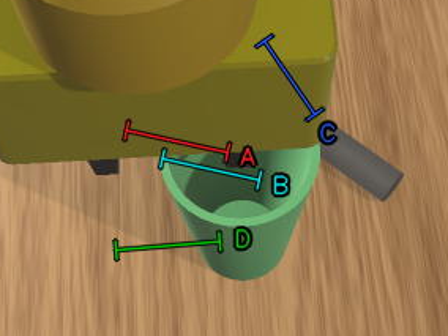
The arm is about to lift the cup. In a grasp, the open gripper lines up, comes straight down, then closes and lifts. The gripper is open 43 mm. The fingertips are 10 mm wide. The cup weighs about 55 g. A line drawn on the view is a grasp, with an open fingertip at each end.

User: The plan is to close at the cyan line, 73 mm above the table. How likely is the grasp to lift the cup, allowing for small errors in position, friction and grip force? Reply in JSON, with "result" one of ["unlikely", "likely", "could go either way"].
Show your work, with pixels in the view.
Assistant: Open fingertips: (162, 158) and (259, 180)
Way in: clear.
The fingers overlap it by 24 mm from their tips.
Width at the pads: 4 mm
Once gripped, the pads press on it head-on.
Weight: about 55 g
Center of mass: (241, 201), 29 mm horizontally from the middle of where it's gripped
The pads can hold that.
Answer: {"result": "likely"}
